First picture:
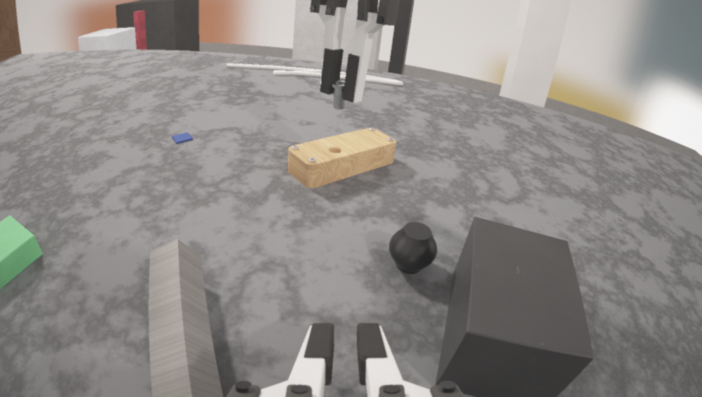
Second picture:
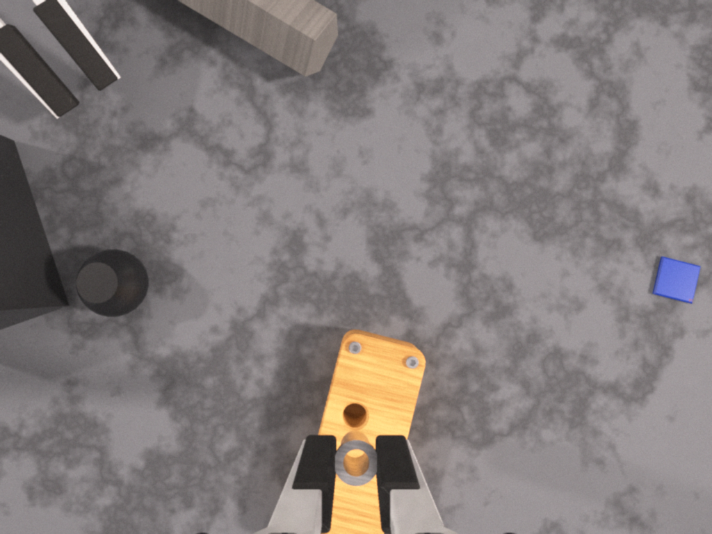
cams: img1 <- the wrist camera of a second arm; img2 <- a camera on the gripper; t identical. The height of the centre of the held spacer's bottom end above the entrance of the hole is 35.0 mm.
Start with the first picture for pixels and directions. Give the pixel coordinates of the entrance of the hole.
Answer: (335, 149)

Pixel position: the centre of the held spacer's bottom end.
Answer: (339, 107)

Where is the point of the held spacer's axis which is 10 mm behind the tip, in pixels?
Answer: (340, 94)

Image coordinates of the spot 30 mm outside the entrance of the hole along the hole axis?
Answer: (339, 113)

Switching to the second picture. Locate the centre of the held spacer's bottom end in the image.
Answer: (355, 445)

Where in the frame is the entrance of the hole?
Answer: (354, 416)

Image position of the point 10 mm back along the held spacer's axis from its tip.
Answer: (355, 454)

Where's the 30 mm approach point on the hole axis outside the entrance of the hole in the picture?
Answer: (355, 440)

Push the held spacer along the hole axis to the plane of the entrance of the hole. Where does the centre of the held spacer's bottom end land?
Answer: (354, 416)

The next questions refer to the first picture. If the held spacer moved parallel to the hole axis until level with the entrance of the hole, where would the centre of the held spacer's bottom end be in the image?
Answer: (335, 149)

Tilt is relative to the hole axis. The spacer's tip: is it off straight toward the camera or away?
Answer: Away, by 3°.

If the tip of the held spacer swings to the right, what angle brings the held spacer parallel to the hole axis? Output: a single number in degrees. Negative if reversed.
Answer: -3

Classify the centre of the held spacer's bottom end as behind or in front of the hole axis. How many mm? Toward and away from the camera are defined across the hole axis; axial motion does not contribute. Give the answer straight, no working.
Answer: 0.0 mm

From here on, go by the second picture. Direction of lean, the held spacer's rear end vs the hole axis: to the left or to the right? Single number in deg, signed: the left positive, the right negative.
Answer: -1

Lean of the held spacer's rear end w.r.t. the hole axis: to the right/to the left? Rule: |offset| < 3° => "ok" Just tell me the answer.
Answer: ok
